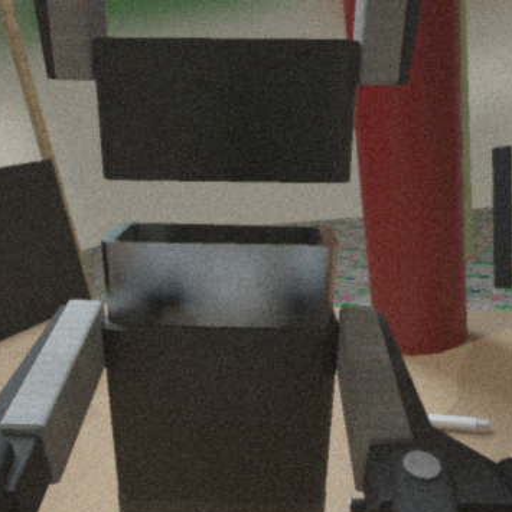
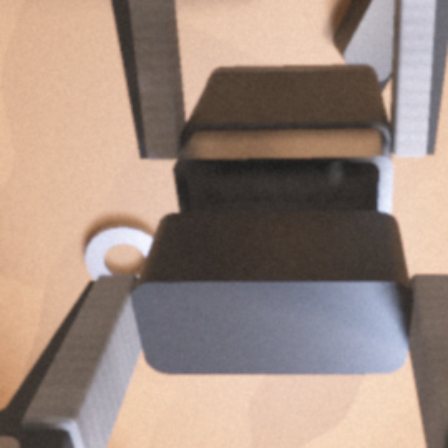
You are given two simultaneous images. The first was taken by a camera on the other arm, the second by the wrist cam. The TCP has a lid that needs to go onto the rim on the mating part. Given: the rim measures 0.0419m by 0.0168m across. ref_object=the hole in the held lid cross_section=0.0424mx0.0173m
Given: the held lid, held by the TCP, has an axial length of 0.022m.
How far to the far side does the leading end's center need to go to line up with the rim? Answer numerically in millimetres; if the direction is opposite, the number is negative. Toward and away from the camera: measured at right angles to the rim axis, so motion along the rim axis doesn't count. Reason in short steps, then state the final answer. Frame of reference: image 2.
Image 2: leading end at [279, 256], rim at [283, 199]
Image 1: leading end at [228, 178], rim at [222, 233]
Let g be the gap along the axis, d the offset away from image 2's camera, and s the offset to the right in image 2
s ≈ 0.3 mm
In image 2 it looks 10.8 mm out along the axis: 0.42 g + 0.91 d = 10.8
In image 1 it looks 10.4 mm out along the axis: 0.98 g + 0.21 d + 0.05 s = 10.4
Solving: g = 8.9 mm, d = 7.7 mm
=> -7.7
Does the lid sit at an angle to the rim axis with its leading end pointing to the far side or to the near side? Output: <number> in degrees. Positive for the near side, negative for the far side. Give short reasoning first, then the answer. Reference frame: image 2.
Leading end at [279, 256]
20 mm back along its center line: [274, 322]
If it were straight, that would be at [273, 316]
The difference has a component of 5.4 px to the far side
At about 4.89 px/mm, that's 5.4 / 4.89 = 1.1 mm
Its back end leans asin(1.1 / 20) = 3° that way, so its leading end points to the near side
=> 3
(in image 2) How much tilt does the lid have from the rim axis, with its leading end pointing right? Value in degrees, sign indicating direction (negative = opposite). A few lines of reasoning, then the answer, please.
Leading end at [279, 256]
20 mm back along its center line: [274, 322]
If it were straight, that would be at [273, 316]
The difference has a component of 1.5 px right
At about 6.02 px/mm, that's 1.5 / 6.02 = 0.2 mm
Its back end leans asin(0.2 / 20) = 1° that way, so its leading end points left
=> -1
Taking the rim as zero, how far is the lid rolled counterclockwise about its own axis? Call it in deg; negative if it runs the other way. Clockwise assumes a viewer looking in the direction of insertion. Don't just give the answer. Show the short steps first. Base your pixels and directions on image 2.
Across its leading end, its midline runs from [162, 257] to [396, 256]
Matched to the rim, that would run from [162, 257] to [396, 255]
So it's rolled about 0°
=> 0
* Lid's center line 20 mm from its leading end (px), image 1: [228, 61]
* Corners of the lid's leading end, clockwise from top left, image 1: [97, 180], [125, 173], [339, 176], [353, 183]
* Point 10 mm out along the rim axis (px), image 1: [221, 177]
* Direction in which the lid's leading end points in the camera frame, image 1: [-0.01, 0.93, 0.36]
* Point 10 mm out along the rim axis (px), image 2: [281, 222]
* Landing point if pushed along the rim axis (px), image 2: [281, 234]
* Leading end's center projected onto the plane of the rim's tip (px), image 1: [228, 225]
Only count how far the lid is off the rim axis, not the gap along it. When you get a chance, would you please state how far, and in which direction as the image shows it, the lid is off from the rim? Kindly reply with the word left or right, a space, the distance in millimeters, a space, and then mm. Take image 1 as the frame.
right 1.3 mm
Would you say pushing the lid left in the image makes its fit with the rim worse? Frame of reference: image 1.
No
